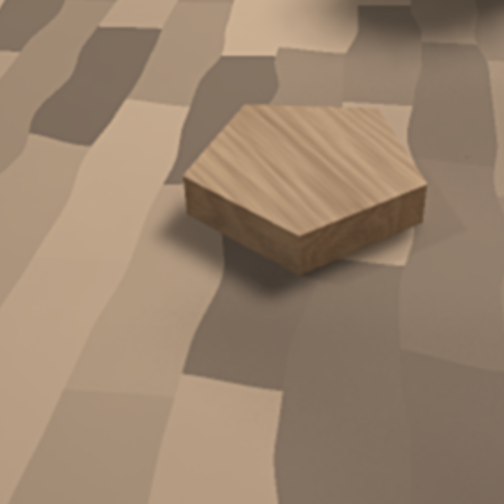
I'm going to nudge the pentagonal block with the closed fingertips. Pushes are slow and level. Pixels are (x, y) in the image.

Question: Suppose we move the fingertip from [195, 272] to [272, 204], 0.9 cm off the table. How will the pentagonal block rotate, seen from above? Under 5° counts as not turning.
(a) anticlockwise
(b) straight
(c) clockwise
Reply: b
